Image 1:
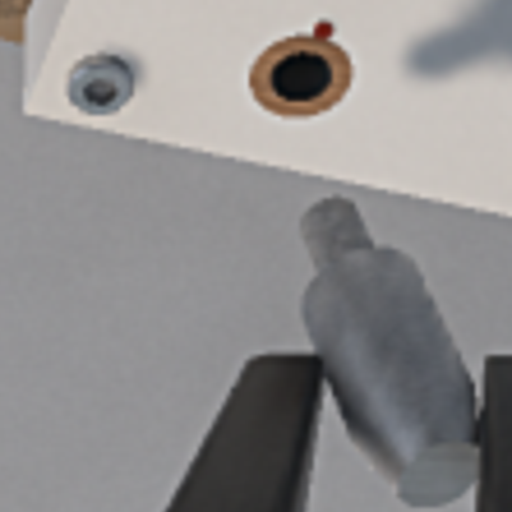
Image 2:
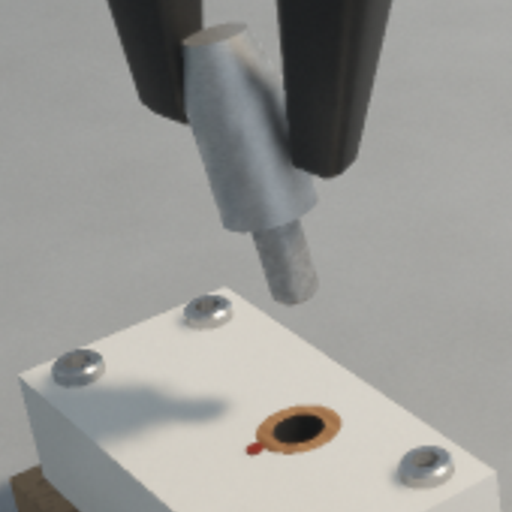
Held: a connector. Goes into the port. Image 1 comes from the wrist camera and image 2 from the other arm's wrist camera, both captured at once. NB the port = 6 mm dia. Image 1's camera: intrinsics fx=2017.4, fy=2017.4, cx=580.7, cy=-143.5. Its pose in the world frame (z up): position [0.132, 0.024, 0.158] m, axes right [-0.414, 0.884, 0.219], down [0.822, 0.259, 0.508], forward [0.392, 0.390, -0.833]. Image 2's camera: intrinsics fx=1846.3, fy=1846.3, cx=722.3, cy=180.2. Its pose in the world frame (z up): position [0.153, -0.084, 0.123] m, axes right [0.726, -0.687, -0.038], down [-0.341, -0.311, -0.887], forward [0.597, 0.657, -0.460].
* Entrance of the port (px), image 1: [301, 76]
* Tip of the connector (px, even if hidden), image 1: [326, 215]
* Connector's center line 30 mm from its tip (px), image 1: [431, 455]
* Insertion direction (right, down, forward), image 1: [-0.22, -0.51, 0.83]
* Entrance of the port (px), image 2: [298, 429]
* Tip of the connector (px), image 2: [297, 297]
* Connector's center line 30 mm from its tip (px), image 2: [221, 52]
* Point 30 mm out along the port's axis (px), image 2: [258, 200]
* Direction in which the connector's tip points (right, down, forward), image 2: [0.19, 0.90, 0.39]
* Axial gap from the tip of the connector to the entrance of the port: 15 mm
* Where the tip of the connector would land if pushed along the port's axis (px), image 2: [316, 408]
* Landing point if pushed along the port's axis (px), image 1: [308, 112]
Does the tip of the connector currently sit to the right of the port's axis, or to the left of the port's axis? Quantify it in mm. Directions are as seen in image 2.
Right, 2 mm
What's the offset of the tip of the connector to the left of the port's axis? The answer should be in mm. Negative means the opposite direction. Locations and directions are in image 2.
-2
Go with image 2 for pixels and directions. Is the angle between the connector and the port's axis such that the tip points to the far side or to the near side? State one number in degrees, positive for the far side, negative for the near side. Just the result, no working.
-6
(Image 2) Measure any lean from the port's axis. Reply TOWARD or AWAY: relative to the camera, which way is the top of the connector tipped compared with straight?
AWAY
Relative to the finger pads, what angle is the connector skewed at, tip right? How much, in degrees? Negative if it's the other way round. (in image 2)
22
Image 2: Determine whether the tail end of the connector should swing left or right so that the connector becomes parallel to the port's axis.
Right
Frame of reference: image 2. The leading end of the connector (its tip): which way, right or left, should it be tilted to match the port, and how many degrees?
Left, 7°
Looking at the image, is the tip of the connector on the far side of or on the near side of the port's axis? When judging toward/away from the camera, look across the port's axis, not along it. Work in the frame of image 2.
Far side
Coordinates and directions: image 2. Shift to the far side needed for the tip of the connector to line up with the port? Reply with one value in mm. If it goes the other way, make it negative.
-4
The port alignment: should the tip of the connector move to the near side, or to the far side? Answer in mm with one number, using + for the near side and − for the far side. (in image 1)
4
